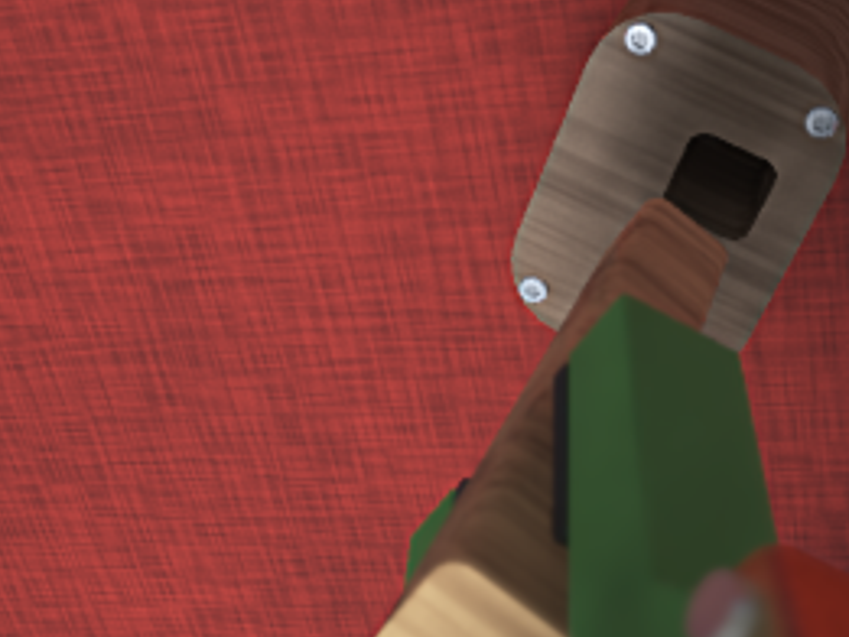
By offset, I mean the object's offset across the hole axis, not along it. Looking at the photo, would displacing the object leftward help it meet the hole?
No
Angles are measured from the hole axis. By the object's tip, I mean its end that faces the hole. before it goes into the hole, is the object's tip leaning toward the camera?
no
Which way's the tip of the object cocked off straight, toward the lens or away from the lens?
Away
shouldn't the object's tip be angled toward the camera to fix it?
yes
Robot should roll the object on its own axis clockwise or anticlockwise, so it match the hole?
anticlockwise
